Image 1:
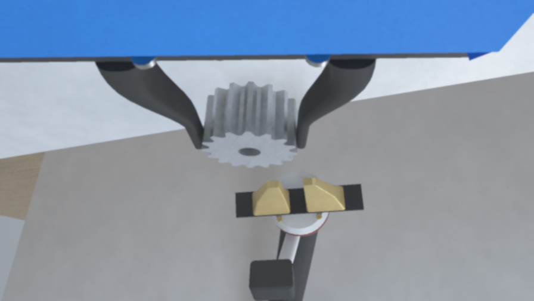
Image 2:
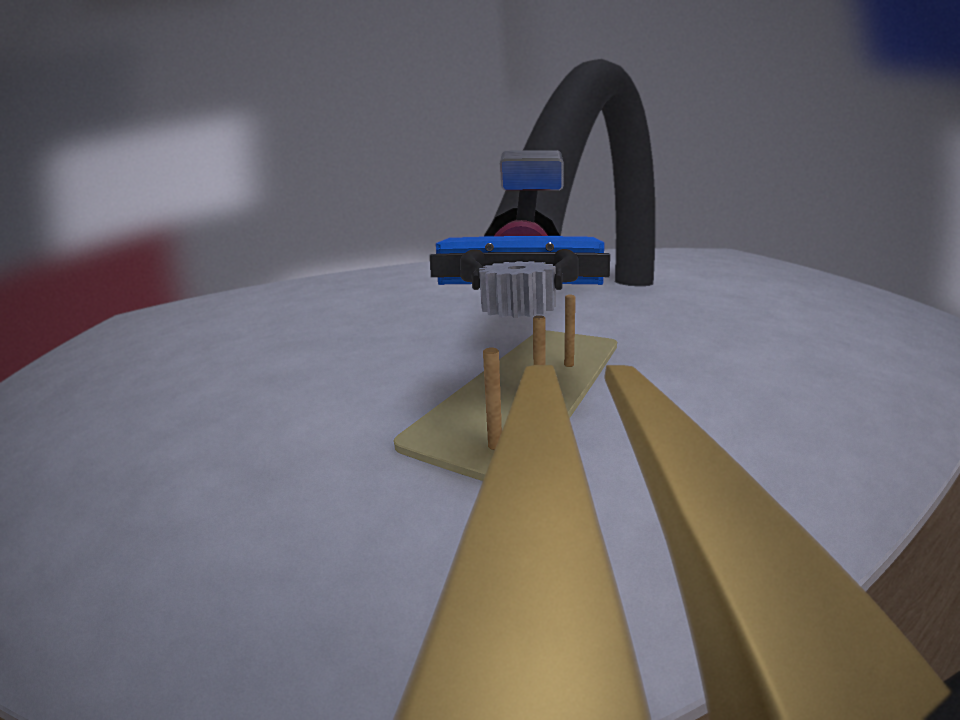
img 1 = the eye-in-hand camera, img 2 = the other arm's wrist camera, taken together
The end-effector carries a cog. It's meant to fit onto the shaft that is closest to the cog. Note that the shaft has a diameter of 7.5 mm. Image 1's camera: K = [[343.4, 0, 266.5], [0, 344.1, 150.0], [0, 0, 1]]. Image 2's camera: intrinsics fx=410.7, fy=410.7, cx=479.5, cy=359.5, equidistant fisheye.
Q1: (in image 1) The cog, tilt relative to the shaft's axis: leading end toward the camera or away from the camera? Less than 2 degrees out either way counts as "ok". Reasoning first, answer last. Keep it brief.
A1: Leading end at [251, 106]
10 mm back along its center line: [250, 131]
If it were straight, that would be at [250, 131]
The difference has a component of 0.2 px away from the camera
At about 1.24 px/mm, that's 0.2 / 1.24 = 0.2 mm
Its tail end leans asin(0.2 / 10) = 1° that way, so its leading end points toward the camera
So: ok
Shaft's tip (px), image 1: [218, 56]
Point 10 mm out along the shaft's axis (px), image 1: [216, 77]
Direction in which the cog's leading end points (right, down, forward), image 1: [0.03, -0.93, 0.38]
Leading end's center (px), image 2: [518, 307]
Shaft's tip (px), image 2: [490, 349]
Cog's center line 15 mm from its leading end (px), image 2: [517, 273]
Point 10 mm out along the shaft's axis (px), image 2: [489, 329]
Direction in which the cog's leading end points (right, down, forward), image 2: [0.07, 0.92, 0.38]
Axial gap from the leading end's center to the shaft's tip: 21.0 mm
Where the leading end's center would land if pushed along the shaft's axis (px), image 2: [519, 351]
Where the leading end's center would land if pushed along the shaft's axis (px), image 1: [254, 59]
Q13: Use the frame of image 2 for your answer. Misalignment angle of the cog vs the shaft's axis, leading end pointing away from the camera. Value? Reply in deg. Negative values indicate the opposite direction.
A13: 1
